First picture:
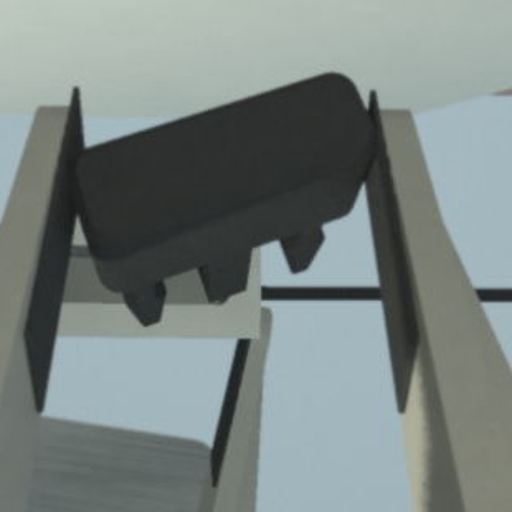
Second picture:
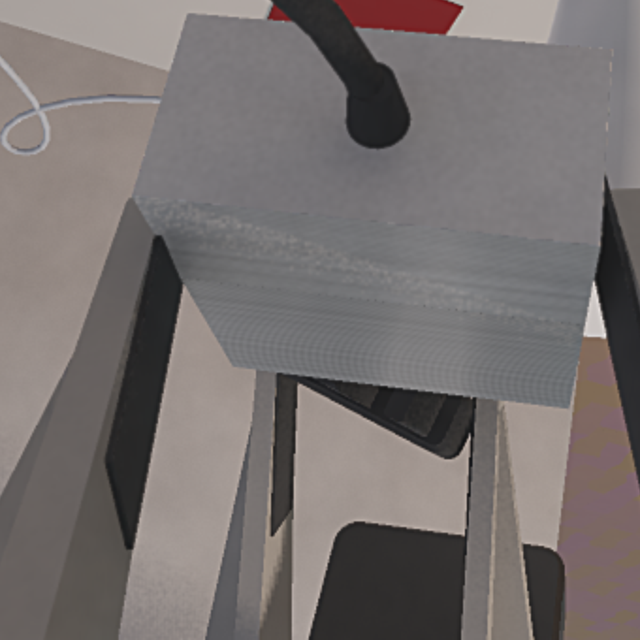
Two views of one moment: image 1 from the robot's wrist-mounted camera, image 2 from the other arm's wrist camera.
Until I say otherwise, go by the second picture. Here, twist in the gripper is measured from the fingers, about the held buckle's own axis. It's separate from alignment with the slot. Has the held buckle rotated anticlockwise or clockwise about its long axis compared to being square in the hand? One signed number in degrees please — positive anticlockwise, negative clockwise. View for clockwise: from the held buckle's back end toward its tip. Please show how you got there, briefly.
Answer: Across its tip, its midline runs from (318, 380) to (345, 327)
Square in the fingers, that would run from (327, 383) to (336, 325)
So it's rolled about 20° anticlockwise
Final answer: 20
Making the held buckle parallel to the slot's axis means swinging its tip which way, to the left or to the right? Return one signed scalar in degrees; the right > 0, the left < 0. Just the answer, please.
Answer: 7
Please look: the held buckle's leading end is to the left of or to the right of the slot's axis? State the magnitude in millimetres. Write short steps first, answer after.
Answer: Tip at (331, 353), slot at (410, 310)
Gap along the axis ≈ 17.4 mm
Pushed straight in, it lands at (313, 303)
Its miss has a component of 91.4 px to the left
Scale that way ≈ 8.77 px/mm
Offset = 91.4 / 8.77 = 10.4 mm
Final answer: left, 10.4 mm
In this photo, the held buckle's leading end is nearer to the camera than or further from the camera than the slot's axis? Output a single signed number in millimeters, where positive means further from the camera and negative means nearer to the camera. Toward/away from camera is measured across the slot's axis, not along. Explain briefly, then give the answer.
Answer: Tip at (331, 353), slot at (410, 310)
Gap along the axis ≈ 17.4 mm
Pushed straight in, it lands at (313, 303)
Its miss has a component of 32.7 px further from the camera
Scale that way ≈ 8.23 px/mm
Offset = 32.7 / 8.23 = 4.0 mm
Final answer: 4.0
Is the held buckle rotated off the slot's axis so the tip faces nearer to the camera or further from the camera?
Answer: nearer
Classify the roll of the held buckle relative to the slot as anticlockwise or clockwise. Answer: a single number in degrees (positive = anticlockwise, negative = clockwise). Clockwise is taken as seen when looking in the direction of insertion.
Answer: 20
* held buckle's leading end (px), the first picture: (218, 272)
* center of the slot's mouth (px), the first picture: (139, 274)
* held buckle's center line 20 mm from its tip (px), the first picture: (221, 228)
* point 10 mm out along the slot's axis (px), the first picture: (138, 270)
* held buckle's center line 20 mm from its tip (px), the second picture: (359, 373)
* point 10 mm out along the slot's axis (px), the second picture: (415, 340)
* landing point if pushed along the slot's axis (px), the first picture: (212, 279)
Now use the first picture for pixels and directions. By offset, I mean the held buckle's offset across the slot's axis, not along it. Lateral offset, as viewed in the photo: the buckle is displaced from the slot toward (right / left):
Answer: Right
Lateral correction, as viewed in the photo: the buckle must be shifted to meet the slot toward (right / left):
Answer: Left
